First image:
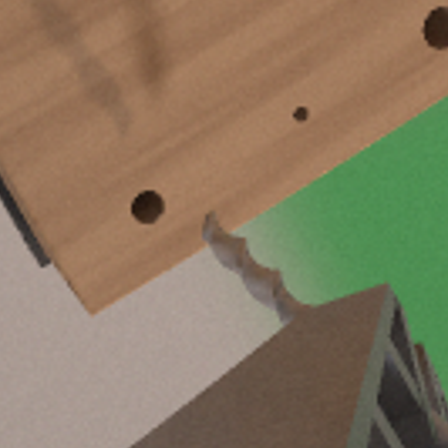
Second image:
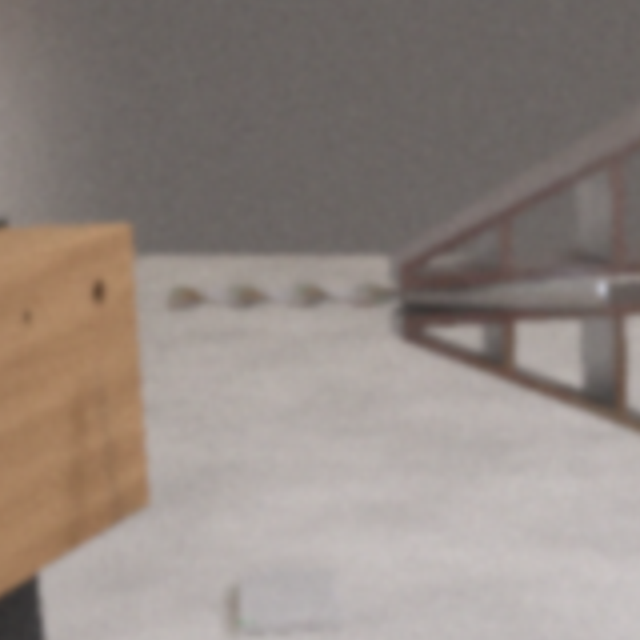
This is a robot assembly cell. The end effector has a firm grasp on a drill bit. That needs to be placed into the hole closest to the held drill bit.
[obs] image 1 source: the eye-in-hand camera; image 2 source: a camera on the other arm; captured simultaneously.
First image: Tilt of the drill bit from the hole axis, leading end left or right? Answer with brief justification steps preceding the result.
Leading end at (209, 226)
20 mm back along its center line: (290, 306)
If it were straight, that would be at (298, 301)
The difference has a component of 8.1 px left
At about 11.27 px/mm, that's 8.1 / 11.27 = 0.7 mm
Its back end leans asin(0.7 / 20) = 2° that way, so its leading end points right
Final answer: right

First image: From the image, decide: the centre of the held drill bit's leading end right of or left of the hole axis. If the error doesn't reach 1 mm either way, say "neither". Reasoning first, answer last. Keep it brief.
Leading end at (209, 226), hole at (147, 206)
Gap along the axis ≈ 11.7 mm
Pushed straight in, it lands at (169, 192)
Its miss has a component of 22.2 px right
Scale that way ≈ 9.1 px/mm
Offset = 22.2 / 9.1 = 2.4 mm
Final answer: right

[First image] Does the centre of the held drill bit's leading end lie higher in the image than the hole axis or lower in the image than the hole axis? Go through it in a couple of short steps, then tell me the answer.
Leading end at (209, 226), hole at (147, 206)
Gap along the axis ≈ 11.7 mm
Pushed straight in, it lands at (169, 192)
Its miss has a component of 11.9 px up in the image
Scale that way ≈ 8.93 px/mm
Offset = 11.9 / 8.93 = 1.3 mm
Final answer: higher
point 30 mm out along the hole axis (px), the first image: (263, 313)
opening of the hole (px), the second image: (99, 293)
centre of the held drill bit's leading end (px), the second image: (171, 297)
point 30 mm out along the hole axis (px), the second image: (313, 292)
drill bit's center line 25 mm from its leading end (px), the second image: (359, 295)
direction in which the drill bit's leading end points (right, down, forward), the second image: [-0.98, -0.05, 0.20]
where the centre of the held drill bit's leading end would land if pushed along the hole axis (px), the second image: (89, 298)

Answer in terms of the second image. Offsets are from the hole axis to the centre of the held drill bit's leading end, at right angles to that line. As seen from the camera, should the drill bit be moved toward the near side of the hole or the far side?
far

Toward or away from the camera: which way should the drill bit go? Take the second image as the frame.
Away from the camera
